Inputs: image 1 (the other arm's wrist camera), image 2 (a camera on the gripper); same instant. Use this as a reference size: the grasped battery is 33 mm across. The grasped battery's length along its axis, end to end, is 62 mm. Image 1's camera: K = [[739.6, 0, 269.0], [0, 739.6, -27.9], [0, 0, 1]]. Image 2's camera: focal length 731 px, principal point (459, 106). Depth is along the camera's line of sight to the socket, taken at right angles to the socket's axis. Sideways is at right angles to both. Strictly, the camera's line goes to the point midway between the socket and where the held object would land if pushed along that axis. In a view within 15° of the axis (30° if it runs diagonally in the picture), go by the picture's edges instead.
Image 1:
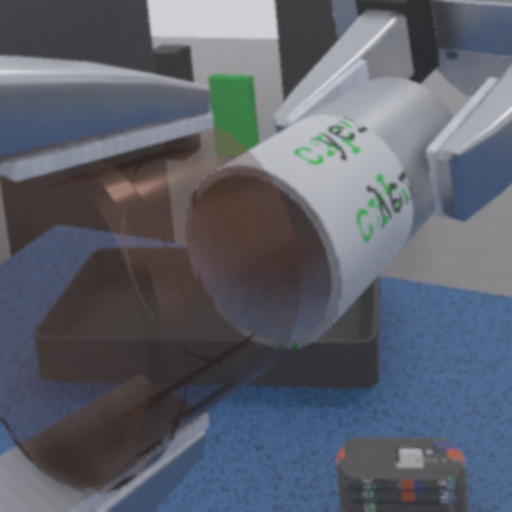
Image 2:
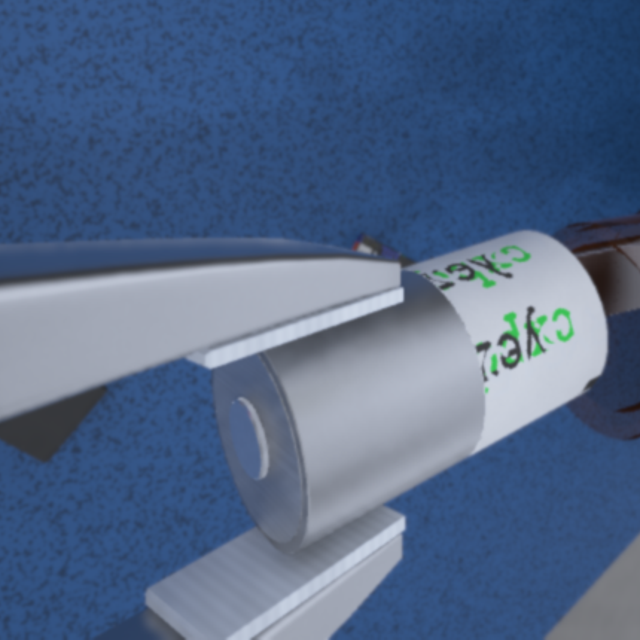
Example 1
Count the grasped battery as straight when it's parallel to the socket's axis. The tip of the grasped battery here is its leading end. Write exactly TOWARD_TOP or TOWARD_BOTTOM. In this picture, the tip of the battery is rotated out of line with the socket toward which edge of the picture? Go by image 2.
TOWARD_TOP

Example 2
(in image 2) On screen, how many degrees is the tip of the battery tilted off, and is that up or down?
8°, up

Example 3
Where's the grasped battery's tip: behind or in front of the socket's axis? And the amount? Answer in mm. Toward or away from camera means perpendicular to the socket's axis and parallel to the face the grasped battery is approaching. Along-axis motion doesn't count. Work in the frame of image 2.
2.0 mm behind

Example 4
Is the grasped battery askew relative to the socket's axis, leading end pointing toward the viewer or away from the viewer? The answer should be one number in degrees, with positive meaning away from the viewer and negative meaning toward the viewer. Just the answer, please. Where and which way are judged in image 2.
4

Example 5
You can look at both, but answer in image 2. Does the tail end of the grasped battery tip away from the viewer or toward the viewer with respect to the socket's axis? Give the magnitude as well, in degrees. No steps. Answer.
4 deg toward

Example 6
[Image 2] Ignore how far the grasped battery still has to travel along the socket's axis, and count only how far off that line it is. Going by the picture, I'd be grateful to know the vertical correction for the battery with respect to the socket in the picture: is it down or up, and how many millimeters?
Down, 5.4 mm

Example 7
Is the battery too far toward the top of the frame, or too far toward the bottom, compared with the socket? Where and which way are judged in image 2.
Too far toward the top
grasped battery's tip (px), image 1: (256, 257)
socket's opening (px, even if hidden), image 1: (197, 247)
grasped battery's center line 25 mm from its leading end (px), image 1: (326, 201)
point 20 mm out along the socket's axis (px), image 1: (273, 214)
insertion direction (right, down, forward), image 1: [-0.63, 0.02, -0.78]
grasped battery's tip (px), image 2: (543, 312)
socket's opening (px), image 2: (595, 328)
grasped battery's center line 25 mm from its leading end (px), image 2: (445, 354)
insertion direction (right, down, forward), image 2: [0.84, -0.02, 0.55]
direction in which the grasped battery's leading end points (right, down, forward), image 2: [0.77, -0.12, 0.63]
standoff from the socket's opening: 10.5 mm
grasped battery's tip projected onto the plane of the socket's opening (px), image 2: (582, 303)
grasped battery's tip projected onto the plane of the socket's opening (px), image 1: (215, 278)

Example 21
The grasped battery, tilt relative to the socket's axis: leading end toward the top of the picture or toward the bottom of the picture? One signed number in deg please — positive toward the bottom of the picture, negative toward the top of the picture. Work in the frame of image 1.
8

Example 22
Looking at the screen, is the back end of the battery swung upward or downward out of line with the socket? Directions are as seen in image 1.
upward
